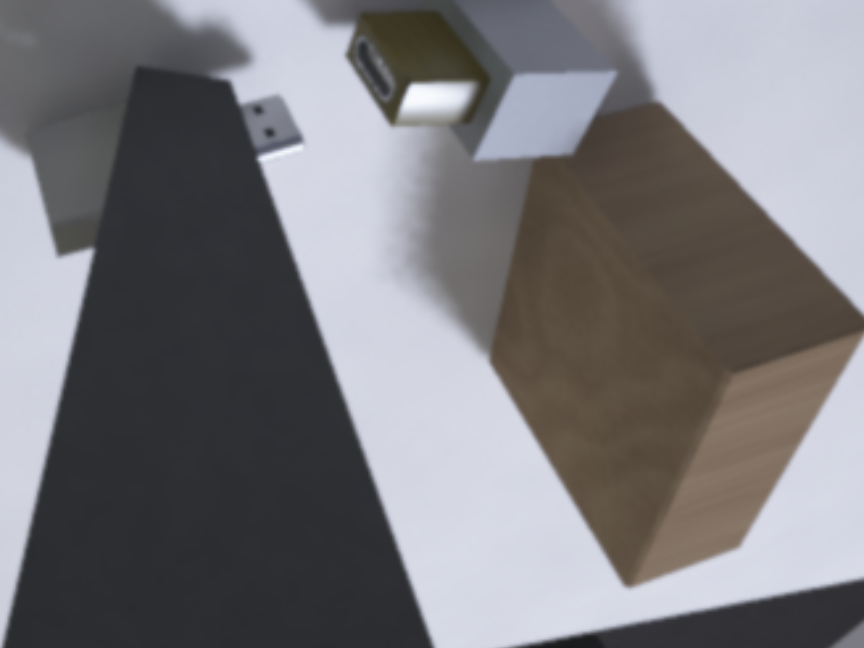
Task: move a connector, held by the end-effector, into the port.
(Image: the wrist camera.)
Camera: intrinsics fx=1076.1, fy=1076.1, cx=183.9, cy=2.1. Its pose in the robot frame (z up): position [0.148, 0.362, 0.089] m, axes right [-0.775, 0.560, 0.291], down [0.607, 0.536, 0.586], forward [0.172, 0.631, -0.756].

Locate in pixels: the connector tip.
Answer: [291, 120]
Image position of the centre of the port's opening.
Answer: [374, 67]
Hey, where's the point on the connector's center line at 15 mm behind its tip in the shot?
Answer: [165, 157]
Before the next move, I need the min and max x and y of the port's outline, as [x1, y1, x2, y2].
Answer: [357, 39, 391, 97]
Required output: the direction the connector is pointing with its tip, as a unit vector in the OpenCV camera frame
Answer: [0.95, -0.25, 0.17]
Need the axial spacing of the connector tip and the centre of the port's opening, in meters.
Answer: 0.0070
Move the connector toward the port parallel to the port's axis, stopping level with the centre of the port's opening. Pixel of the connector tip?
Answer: [345, 118]
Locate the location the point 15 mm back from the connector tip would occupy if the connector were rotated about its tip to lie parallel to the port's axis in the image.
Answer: [167, 126]
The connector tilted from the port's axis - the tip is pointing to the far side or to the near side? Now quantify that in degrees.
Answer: 12° to the near side
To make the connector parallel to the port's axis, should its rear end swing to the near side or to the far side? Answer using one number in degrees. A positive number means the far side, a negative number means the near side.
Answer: -12
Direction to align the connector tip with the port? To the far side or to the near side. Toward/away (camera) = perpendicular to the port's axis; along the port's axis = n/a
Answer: Near side
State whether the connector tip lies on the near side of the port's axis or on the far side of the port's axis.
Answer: Far side
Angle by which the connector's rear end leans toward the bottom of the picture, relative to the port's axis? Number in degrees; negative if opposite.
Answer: 13
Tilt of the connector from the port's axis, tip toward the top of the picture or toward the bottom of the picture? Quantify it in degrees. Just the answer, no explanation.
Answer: 13° up
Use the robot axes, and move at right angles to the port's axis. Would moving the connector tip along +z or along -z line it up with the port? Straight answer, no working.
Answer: +z
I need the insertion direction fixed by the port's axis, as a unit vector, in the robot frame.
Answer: [-0.66, 0.75, 0.00]
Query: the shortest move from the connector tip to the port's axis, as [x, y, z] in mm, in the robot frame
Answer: [-6.5, -5.8, 1.4]
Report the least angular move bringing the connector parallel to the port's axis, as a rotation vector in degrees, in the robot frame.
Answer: [0, 0, -18]
